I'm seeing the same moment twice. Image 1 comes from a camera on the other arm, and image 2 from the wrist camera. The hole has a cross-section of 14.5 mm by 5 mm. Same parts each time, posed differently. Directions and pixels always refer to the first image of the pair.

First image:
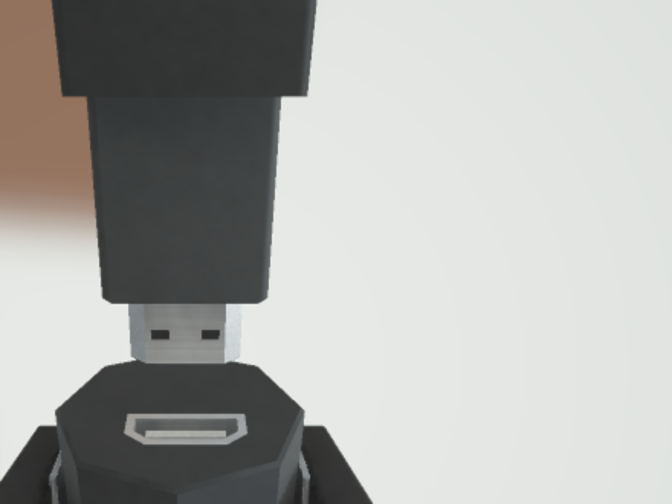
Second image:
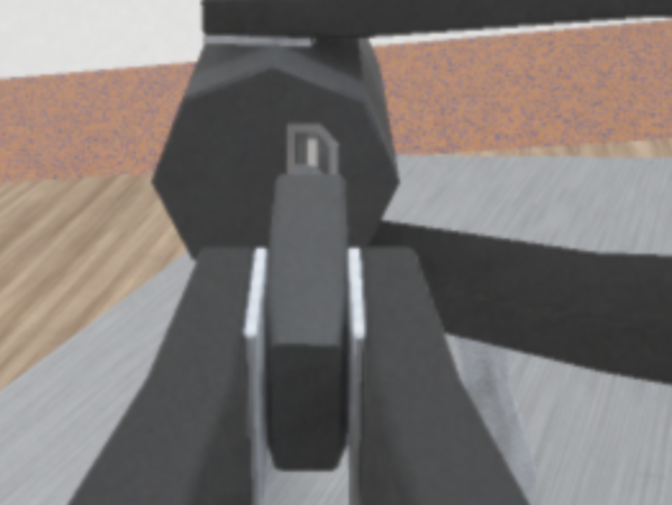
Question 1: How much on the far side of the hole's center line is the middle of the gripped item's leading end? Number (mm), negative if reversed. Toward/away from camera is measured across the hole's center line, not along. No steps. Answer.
0
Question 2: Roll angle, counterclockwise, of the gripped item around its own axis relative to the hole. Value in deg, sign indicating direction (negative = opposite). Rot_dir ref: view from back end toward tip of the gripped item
0

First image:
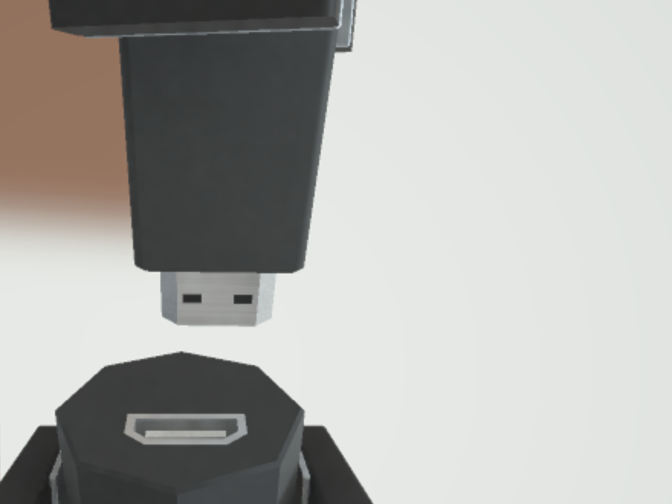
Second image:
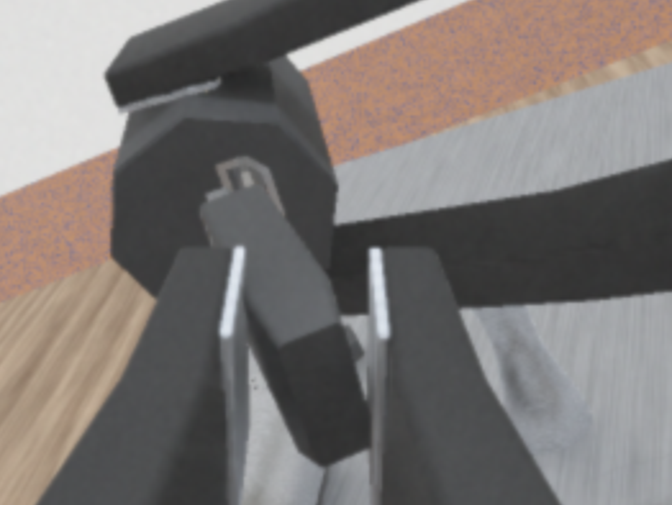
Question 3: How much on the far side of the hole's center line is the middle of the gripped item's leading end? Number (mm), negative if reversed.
2
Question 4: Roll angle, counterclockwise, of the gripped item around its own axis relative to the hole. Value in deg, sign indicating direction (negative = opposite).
-1

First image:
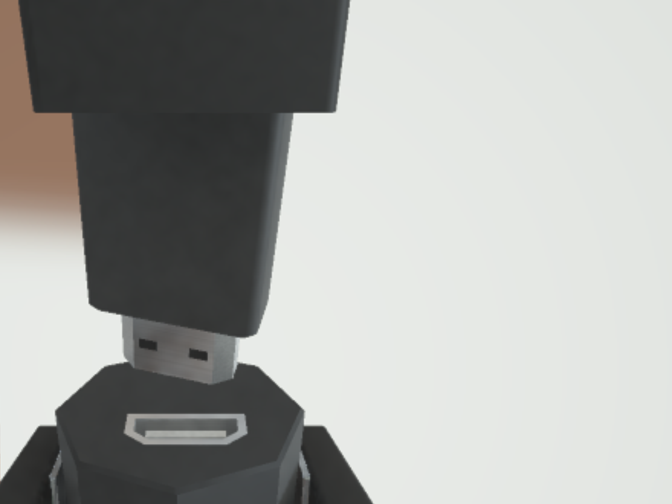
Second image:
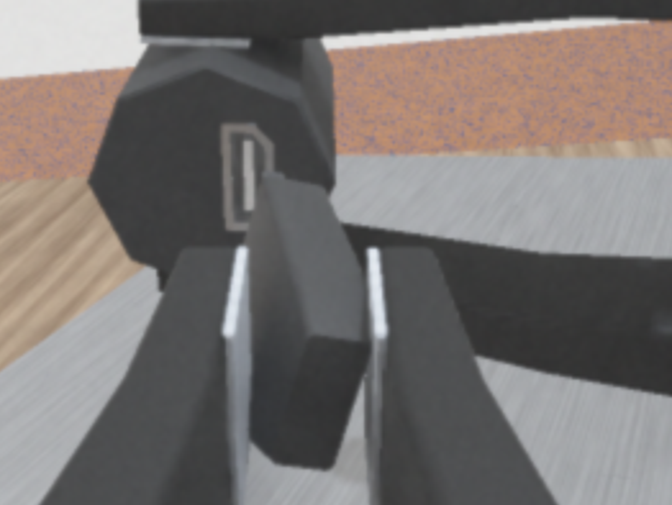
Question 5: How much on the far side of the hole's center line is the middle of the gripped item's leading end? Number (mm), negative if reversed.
-3
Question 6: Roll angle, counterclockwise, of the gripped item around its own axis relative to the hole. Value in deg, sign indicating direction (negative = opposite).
-16

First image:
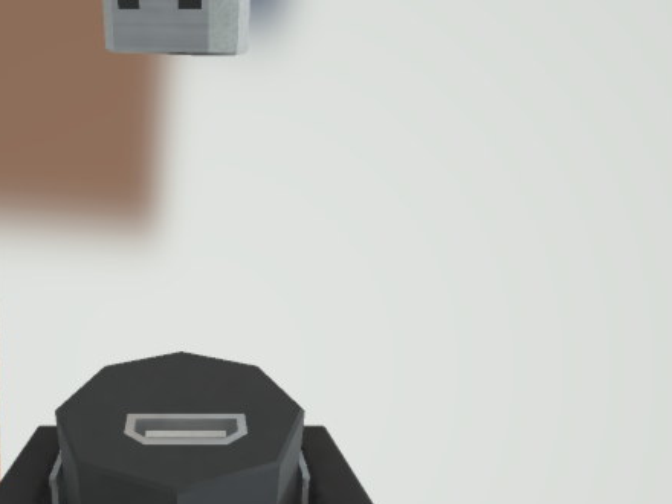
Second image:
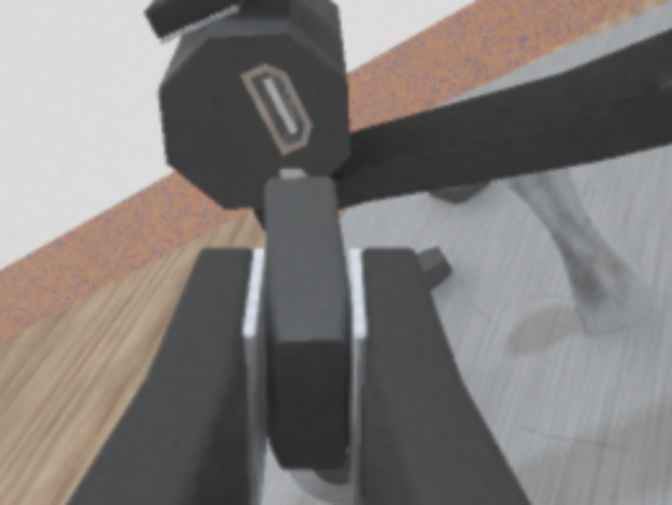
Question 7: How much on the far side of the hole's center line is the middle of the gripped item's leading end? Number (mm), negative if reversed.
-3
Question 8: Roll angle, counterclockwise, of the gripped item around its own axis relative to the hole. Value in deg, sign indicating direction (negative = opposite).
-25
